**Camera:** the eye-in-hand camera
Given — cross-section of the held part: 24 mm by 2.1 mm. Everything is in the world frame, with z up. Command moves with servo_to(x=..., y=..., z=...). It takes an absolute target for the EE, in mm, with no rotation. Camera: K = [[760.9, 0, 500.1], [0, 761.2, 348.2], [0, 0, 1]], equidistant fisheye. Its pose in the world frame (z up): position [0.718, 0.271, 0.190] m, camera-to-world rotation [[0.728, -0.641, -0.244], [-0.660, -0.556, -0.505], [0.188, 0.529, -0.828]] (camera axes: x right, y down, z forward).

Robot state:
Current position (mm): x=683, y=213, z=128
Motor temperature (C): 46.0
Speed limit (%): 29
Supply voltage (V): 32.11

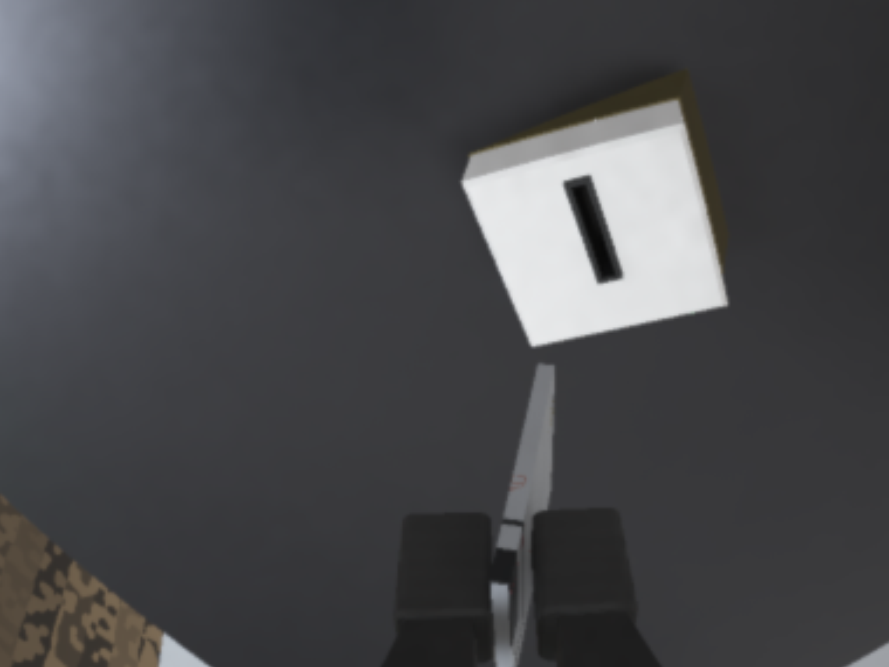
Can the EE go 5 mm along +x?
servo_to(x=688, y=213, z=128)

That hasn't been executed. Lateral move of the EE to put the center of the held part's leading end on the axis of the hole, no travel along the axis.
servo_to(x=677, y=197, z=128)
